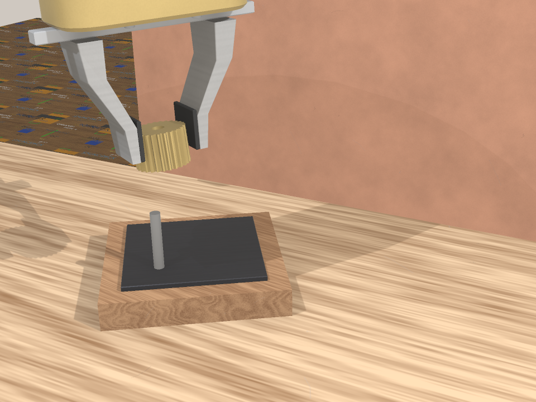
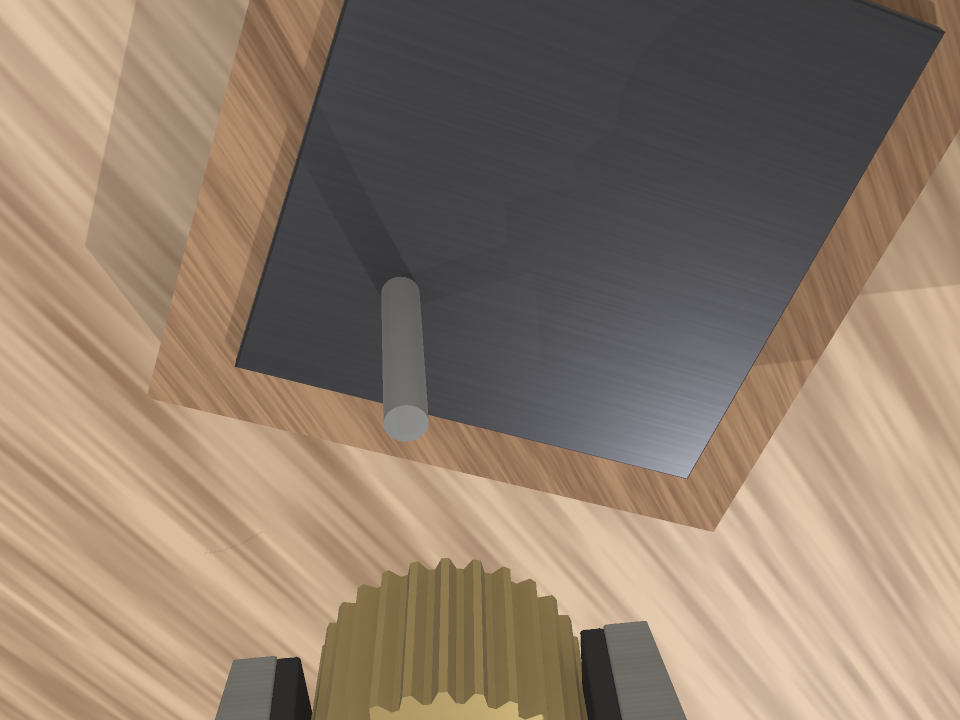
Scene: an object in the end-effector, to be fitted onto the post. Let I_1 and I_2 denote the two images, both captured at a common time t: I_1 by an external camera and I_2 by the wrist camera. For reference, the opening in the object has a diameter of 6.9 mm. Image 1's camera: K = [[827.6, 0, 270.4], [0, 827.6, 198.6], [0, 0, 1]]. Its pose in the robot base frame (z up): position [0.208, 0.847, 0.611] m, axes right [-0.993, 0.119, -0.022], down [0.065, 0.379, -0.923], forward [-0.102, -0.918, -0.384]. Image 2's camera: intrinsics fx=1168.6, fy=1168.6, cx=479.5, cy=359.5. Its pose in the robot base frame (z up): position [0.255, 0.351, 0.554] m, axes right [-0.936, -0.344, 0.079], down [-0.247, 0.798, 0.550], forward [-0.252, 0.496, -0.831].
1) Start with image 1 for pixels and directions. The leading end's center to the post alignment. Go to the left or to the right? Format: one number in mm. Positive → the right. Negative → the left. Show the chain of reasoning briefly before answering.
Leading end at x=163, y=163, post at x=154, y=212
Gap along the axis ≈ 30.6 mm
Pushed straight on, it lands at x=167, y=217
Its miss has a component of 12.6 px to the right
Scale that way ≈ 1.89 px/mm
Offset = 12.6 / 1.89 = 6.7 mm
=> -6.7
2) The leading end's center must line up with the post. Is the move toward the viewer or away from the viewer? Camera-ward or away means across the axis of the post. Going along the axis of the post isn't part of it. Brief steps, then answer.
Image 1: leading end at x=163, y=163, post at x=154, y=212
Image 2: leading end at x=451, y=661, post at x=406, y=423
Let g be the gap along the axis, d the offset away from image 1's camera, and s the offset to the right in image 1
s ≈ 6.7 mm
In image 1 it looks 24.9 mm out along the axis: 0.92 g + 0.39 d = 24.9
In image 2 it looks 26.2 mm out along the axis: 0.6 g - 0.76 d + 0.25 s = 26.2
Solving: g = 30.5 mm, d = -8.2 mm
=> away
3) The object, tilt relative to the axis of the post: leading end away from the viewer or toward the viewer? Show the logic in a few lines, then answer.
Leading end at x=163, y=163
10 mm back along its center line: x=160, y=145
If it were straight, that would be at x=162, y=145
The difference has a component of 0.4 px away from the viewer
At about 0.62 px/mm, that's 0.4 / 0.62 = 0.6 mm
Its back end leans asin(0.6 / 10) = 3° that way, so its leading end points toward the viewer
=> toward
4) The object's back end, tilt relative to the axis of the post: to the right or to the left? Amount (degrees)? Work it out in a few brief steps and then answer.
Leading end at x=163, y=163
10 mm back along its center line: x=160, y=145
If it were straight, that would be at x=162, y=145
The difference has a component of 1.8 px to the left
At about 1.97 px/mm, that's 1.8 / 1.97 = 0.9 mm
Its back end leans asin(0.9 / 10) = 5° that way, so its leading end points to the right
=> 5 deg left
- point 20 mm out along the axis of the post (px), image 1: x=151, y=178
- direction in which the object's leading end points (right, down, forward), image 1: [0.12, 0.94, 0.33]
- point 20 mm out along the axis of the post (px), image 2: x=410, y=529
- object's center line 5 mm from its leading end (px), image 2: x=450, y=694
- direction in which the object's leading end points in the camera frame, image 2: [-0.01, -0.47, 0.88]
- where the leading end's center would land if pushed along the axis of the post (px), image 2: x=437, y=483
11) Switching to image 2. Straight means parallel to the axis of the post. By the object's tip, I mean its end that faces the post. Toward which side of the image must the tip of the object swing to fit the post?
Left
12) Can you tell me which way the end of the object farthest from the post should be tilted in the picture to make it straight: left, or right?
Right
